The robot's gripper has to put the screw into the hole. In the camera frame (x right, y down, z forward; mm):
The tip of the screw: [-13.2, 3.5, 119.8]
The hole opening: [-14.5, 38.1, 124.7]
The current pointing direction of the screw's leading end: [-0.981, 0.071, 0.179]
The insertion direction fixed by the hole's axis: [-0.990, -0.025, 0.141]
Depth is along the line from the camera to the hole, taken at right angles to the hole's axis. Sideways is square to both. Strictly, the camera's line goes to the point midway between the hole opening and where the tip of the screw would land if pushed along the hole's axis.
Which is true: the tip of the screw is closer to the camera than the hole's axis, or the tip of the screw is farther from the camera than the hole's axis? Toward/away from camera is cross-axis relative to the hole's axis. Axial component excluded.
closer
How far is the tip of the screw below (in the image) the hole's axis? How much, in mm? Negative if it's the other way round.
-33.2
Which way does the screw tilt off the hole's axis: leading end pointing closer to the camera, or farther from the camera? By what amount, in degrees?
3° farther
